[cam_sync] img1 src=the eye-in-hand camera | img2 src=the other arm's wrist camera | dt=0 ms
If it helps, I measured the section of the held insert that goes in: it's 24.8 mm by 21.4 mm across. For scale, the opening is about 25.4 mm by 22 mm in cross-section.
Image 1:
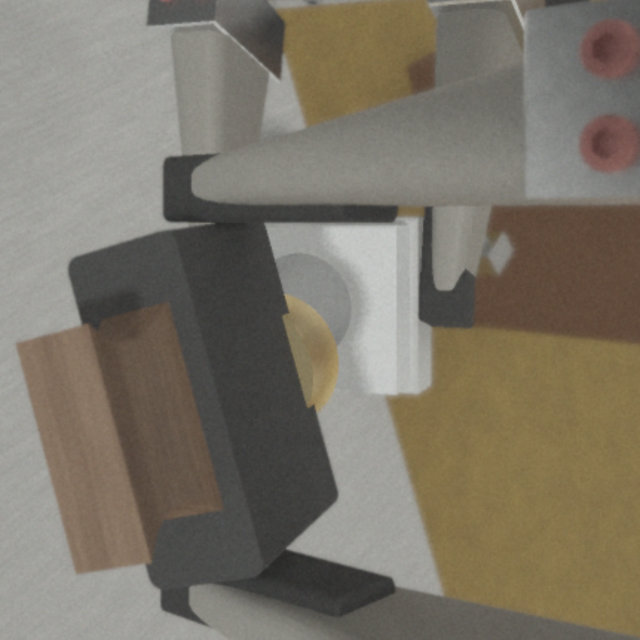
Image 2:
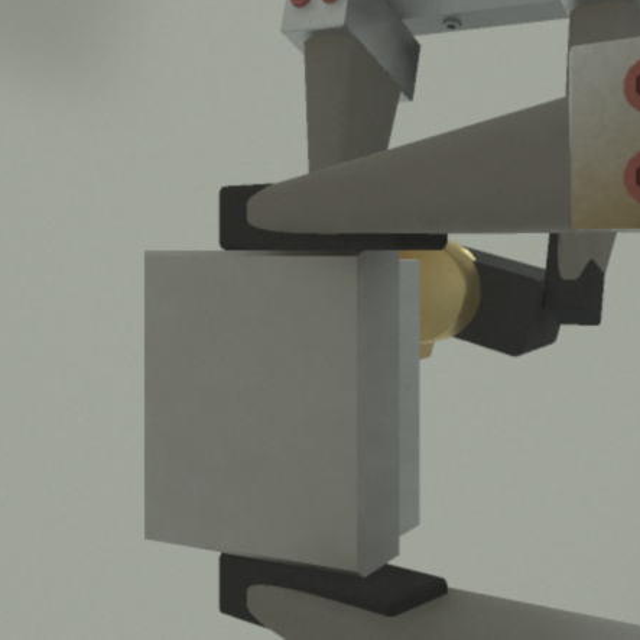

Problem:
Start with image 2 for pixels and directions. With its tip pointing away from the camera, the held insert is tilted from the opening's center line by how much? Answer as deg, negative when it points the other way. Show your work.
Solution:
Tip at (414, 291)
50 mm back along its center line: (485, 283)
If it were straight, that would be at (494, 283)
The difference has a component of 8.4 px farther from the camera
At about 4.0 px/mm, that's 8.4 / 4.0 = 2.1 mm
Its rear end leans asin(2.1 / 50) = 2° that way, so its tip points closer to the camera
Answer: -2
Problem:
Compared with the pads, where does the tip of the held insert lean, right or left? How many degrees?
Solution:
right, 4°
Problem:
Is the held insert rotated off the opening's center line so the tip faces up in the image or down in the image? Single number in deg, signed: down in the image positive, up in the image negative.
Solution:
1
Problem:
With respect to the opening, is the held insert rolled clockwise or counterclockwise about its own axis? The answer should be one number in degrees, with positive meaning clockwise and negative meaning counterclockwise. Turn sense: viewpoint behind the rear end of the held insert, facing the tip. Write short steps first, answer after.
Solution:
Across its tip, its midline runs from (399, 347) to (429, 234)
Matched to the opening, that would run from (414, 350) to (414, 232)
So it's rolled about 15° counterclockwise
Answer: -15
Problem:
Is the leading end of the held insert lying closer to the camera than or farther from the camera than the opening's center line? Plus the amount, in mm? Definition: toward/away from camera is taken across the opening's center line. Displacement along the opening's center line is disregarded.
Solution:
farther, 1.1 mm
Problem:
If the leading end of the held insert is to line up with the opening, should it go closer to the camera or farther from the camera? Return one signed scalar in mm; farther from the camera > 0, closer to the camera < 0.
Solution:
-1.1
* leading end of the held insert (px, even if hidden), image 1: (276, 358)
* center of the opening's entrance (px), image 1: (299, 307)
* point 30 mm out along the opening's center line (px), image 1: (240, 321)
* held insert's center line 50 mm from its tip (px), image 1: (119, 432)
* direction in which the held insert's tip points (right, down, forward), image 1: [0.41, -0.07, 0.91]
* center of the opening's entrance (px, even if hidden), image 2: (323, 385)
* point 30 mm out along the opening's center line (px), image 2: (398, 366)
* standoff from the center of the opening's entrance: 46.4 mm
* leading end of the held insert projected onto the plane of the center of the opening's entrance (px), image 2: (303, 301)
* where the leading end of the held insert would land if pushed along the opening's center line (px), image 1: (362, 328)
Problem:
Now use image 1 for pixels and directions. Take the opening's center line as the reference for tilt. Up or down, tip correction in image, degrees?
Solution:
Down 2°
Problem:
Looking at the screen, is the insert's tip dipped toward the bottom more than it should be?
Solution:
No
